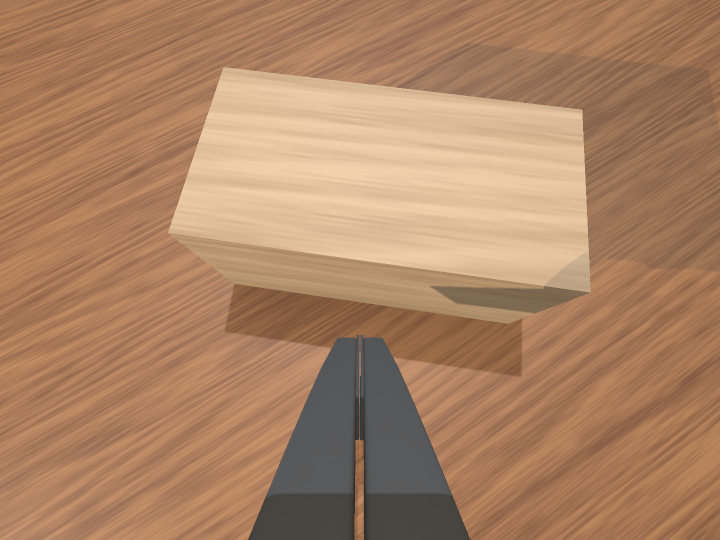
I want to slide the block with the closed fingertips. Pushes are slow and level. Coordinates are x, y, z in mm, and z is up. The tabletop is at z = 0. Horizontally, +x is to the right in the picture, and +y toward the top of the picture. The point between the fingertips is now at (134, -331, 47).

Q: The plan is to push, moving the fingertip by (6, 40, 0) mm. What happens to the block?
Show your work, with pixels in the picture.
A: The push goes from (359, 355) to (379, 221).
In the picture, it goes mostly up.
The center of mass is at (381, 209). Projected to the push's height, it's at (385, 181).
The push's line passes through the center of mass.
Pushing up, through the center of mass, slides it with almost no turn.
Answer: It slides along with almost no turn.

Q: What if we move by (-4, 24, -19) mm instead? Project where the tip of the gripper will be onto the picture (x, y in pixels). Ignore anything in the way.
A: (349, 286)

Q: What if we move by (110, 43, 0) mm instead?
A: (718, 212)

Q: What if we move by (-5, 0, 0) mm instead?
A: (342, 355)
